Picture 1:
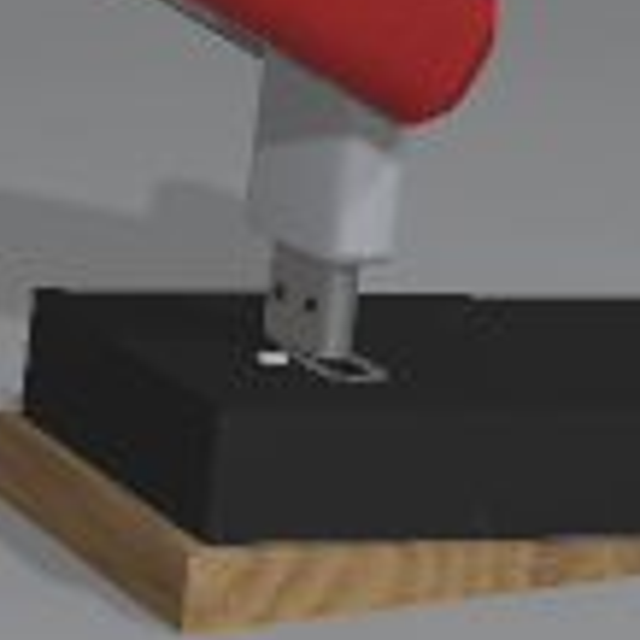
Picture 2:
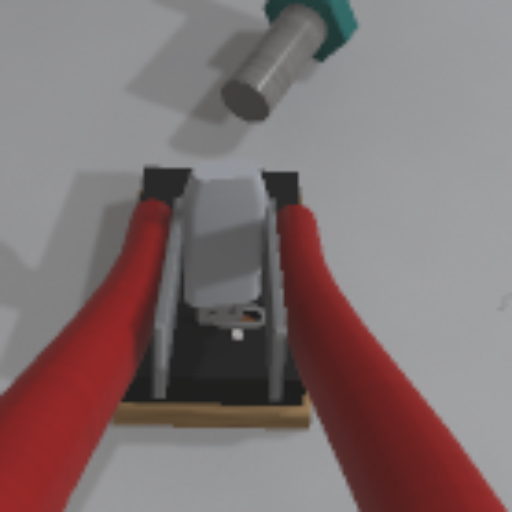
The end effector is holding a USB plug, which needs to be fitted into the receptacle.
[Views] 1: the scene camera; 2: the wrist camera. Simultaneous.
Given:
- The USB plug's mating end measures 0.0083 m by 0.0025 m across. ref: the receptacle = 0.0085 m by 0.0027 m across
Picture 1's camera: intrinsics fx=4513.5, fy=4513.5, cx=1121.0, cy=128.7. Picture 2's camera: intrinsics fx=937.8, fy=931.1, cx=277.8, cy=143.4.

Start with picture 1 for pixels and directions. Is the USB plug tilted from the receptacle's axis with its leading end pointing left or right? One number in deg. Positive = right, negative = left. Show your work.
Leading end at (305, 347)
10 mm back along its center line: (323, 198)
If it were straight, that would be at (323, 198)
The difference has a component of 0.0 px right
At about 15.53 px/mm, that's 0.0 / 15.53 = 0.0 mm
Its back end leans asin(0.0 / 10) = 0° that way
Answer: 0

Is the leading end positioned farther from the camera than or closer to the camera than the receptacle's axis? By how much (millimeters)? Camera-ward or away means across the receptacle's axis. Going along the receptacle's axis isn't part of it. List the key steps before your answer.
Picture 1: leading end at (305, 347), receptacle at (332, 361)
Picture 2: leading end at (220, 317), receptacle at (237, 316)
Let g be the gap along the axis, d the offset away from picture 1's camera, and s the offset to the right in picture 1
s ≈ -1.8 mm
In picture 1 it looks 0.7 mm out along the axis: 0.98 g + 0.22 d = 0.7
In picture 2 it looks -3.1 mm across the axis (right is positive): -0.92 d + 0.4 s = -3.1
Solving: g = 0.1 mm, d = 2.6 mm
Answer: Farther, 2.6 mm

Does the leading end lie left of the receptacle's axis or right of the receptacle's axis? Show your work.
Leading end at (305, 347), receptacle at (332, 361)
Gap along the axis ≈ 0.2 mm
Pushed straight in, it lands at (305, 349)
Its miss has a component of 28.0 px left
Scale that way ≈ 15.5 px/mm
Offset = 28.0 / 15.5 = 1.8 mm
Answer: Left

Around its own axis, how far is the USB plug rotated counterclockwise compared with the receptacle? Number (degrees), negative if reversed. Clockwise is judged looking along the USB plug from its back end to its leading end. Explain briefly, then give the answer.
Across its leading end, its midline runs from (289, 348) to (321, 347)
Matched to the receptacle, that would run from (287, 347) to (323, 347)
So it's rolled about 9° counterclockwise
Answer: 9
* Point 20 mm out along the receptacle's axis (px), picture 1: (367, 60)
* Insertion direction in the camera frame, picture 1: [-0.14, 0.98, 0.14]
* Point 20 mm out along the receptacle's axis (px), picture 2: (241, 245)
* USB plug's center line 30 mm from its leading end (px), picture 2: (224, 206)
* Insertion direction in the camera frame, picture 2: [-0.06, 0.72, 0.70]
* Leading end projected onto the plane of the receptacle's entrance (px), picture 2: (220, 318)

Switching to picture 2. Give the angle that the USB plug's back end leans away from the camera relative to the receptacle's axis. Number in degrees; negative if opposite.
0
